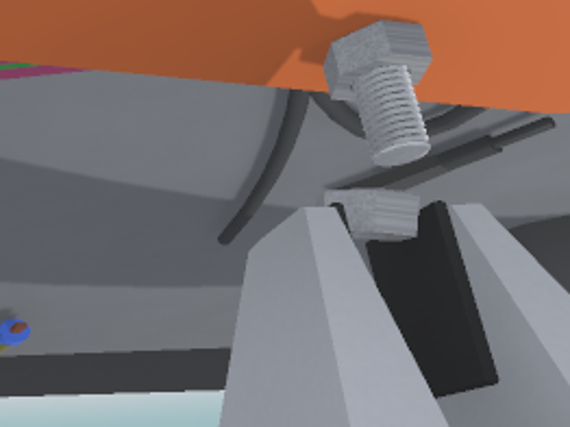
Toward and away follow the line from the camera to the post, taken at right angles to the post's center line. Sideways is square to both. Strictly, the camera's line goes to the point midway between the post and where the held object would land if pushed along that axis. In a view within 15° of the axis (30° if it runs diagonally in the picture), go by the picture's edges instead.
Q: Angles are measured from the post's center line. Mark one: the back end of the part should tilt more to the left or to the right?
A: right
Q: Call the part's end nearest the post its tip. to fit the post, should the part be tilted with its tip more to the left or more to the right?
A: left
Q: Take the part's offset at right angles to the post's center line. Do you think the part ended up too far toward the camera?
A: No
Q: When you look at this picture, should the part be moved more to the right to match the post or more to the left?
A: right
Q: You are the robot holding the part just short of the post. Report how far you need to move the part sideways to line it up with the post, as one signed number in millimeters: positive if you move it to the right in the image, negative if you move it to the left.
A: +4.4 mm
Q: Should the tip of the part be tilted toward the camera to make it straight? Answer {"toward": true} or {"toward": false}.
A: {"toward": false}
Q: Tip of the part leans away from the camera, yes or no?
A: No
